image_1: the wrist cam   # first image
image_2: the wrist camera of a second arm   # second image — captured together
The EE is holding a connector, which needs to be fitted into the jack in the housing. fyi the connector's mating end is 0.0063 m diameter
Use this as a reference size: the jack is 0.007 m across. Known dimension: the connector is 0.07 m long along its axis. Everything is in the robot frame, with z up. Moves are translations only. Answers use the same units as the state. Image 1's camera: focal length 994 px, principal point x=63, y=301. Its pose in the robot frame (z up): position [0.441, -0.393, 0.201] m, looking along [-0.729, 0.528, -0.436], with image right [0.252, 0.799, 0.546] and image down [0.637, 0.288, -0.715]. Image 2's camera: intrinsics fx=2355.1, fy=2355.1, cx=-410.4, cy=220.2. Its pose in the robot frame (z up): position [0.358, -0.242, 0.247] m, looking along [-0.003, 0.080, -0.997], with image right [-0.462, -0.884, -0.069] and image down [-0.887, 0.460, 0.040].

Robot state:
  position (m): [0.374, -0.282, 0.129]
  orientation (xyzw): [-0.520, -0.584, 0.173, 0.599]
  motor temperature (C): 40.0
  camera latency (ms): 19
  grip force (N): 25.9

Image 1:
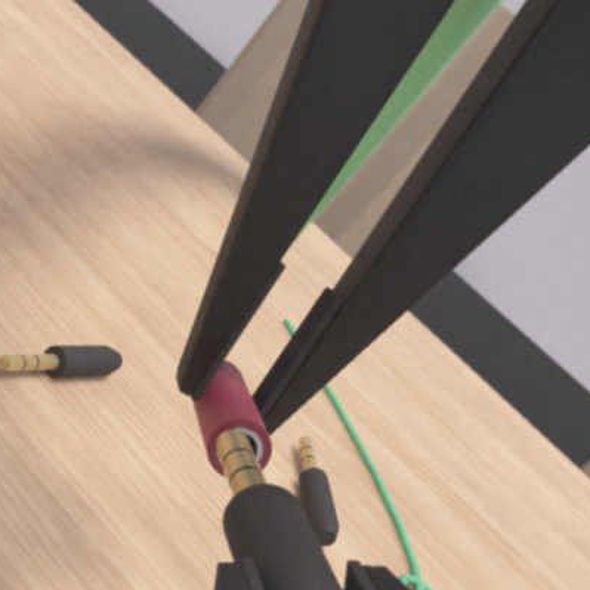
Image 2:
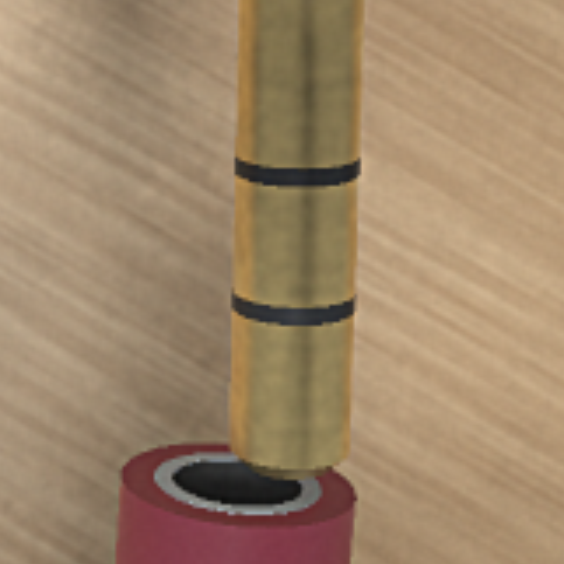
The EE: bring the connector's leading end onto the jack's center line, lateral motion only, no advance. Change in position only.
[0.001, 0.002, -0.001]
